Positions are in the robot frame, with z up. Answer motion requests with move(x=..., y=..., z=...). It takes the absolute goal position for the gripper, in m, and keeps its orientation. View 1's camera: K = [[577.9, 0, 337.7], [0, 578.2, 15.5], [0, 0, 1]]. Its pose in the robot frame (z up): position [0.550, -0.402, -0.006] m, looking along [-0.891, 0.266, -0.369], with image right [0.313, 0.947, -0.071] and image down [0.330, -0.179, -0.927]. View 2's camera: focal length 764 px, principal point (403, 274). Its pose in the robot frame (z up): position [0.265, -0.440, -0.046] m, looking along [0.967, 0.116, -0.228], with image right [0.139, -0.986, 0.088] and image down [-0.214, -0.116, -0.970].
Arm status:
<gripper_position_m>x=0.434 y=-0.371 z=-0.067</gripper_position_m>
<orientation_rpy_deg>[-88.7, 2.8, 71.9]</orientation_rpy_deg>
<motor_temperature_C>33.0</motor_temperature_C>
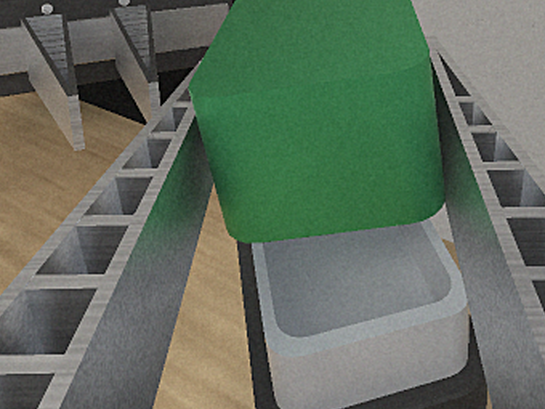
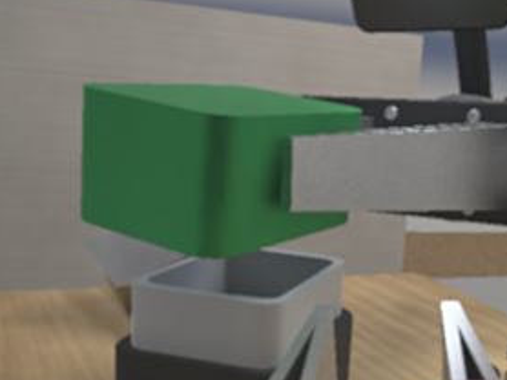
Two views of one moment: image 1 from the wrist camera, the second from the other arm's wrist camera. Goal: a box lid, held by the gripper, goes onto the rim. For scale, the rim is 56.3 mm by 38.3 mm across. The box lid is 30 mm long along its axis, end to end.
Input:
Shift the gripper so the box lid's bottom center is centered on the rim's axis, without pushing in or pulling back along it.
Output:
move(x=0.443, y=-0.374, z=-0.067)
